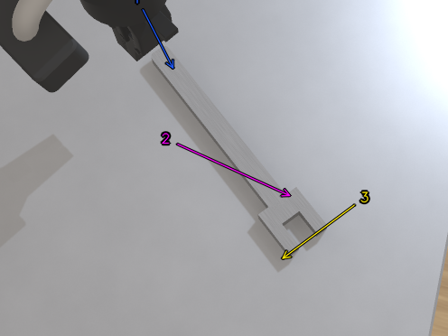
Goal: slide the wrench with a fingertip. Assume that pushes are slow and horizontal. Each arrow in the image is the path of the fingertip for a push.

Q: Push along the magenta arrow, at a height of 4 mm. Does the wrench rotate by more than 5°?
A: Yes
